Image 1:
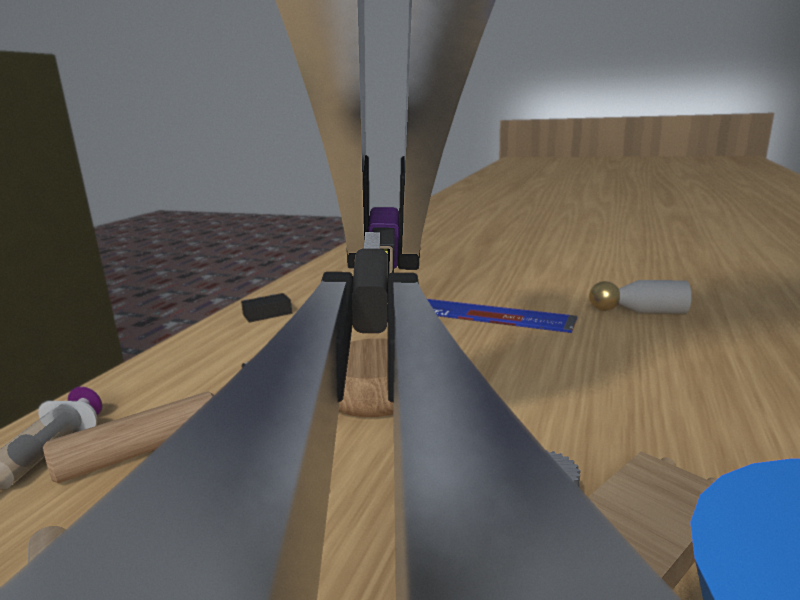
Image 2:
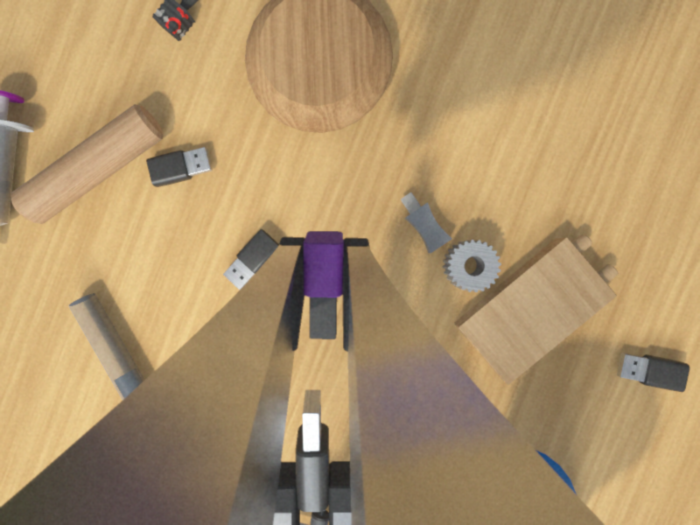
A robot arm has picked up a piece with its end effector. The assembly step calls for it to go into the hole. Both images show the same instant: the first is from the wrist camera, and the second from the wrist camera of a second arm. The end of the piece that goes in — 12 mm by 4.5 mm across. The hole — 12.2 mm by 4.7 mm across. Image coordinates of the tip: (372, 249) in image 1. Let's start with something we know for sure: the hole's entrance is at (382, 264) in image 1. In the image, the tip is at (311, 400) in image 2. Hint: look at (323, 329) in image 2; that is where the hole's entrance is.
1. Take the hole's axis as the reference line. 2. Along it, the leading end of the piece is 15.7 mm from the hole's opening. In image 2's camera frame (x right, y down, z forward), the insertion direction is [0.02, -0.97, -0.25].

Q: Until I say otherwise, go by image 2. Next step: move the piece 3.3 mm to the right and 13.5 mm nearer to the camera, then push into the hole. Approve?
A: No. That move goes the wrong way. Swing the piece's tail end 3° nearer to the camera, pivoting on its tip. Shift the piece 3.3 mm to the right and 13.5 mm further from the camera. Then push it straight in.
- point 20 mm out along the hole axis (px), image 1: (381, 295)
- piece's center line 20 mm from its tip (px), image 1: (370, 286)
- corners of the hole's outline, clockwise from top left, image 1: (375, 248), (389, 248), (389, 280), (375, 280)
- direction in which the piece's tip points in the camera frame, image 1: [-0.01, -0.58, 0.82]
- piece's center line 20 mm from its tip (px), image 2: (313, 461)
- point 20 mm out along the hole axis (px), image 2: (323, 390)
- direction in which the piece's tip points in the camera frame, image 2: [0.00, -0.96, -0.29]
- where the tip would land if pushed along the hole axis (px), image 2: (311, 348)
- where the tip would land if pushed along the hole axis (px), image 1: (374, 227)

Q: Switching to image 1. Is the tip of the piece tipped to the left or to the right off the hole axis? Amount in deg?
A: left, 1°

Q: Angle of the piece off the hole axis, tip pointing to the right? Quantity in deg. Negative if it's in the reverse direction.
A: -1
